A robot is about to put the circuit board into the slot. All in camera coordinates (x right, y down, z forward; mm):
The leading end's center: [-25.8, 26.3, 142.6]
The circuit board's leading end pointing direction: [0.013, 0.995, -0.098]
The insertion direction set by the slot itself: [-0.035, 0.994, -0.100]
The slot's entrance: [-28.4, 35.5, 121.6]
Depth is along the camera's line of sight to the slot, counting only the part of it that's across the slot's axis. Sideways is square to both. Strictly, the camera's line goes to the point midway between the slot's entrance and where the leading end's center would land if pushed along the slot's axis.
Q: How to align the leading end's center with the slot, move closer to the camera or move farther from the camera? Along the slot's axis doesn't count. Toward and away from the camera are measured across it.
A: Closer
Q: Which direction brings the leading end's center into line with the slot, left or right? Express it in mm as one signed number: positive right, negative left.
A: -6
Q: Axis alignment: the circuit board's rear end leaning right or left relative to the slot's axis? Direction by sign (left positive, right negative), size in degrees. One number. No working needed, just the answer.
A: 3
